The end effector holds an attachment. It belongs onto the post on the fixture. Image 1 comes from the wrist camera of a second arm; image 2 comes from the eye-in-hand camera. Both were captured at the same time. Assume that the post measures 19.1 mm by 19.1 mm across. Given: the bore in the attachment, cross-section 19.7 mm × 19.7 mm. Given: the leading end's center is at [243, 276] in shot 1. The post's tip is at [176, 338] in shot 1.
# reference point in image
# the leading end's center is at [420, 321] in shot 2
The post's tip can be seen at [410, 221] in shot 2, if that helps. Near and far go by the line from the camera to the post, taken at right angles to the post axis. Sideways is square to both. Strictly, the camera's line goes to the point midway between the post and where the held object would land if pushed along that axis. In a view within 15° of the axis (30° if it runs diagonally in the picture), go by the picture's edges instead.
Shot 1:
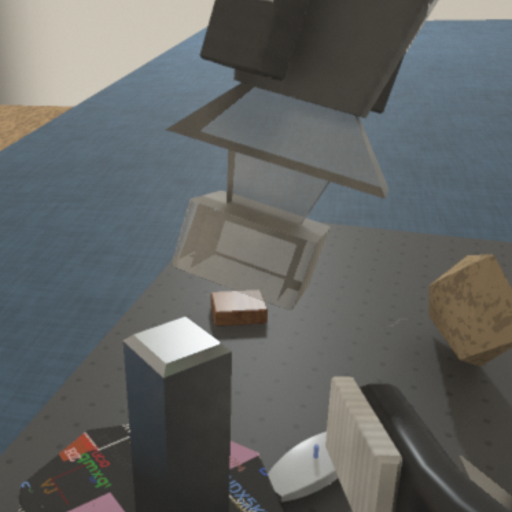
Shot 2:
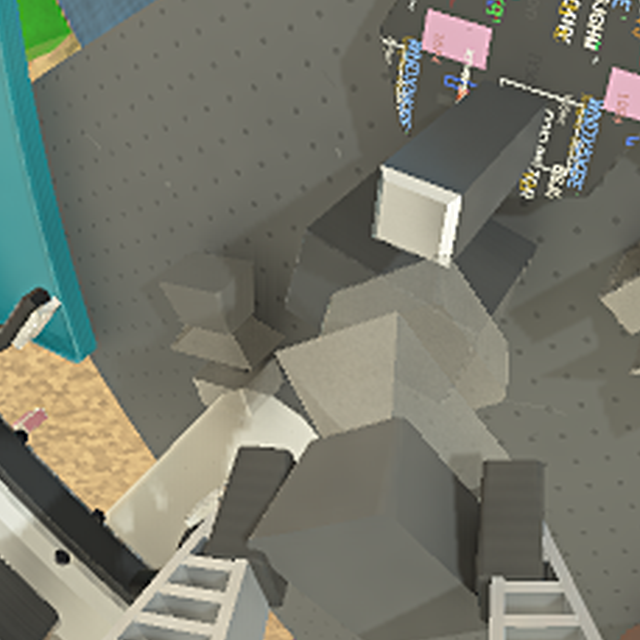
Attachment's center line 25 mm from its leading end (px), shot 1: [278, 168]
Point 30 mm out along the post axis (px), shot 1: [172, 222]
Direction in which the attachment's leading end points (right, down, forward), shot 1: [-0.26, 0.91, 0.31]
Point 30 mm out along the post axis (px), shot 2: [340, 293]
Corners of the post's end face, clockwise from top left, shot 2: [384, 180], [447, 204], [437, 262], [376, 237]
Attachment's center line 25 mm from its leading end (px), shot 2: [405, 413]
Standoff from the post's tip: 17 mm
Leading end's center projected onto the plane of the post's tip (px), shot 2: [454, 278]
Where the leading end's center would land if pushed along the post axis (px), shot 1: [241, 341]
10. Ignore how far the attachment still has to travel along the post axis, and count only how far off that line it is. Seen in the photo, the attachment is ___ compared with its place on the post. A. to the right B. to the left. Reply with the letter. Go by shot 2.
A
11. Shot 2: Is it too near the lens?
No
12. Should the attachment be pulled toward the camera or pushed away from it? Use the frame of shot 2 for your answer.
pulled
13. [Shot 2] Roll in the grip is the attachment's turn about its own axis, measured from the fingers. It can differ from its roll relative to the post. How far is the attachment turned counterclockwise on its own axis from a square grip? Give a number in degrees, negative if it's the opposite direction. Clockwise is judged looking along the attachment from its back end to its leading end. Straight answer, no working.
25
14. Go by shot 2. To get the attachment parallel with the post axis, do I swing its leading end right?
Yes
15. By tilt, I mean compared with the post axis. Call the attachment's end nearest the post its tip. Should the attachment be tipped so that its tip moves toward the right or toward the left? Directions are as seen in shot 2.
Its tip should move toward the right.
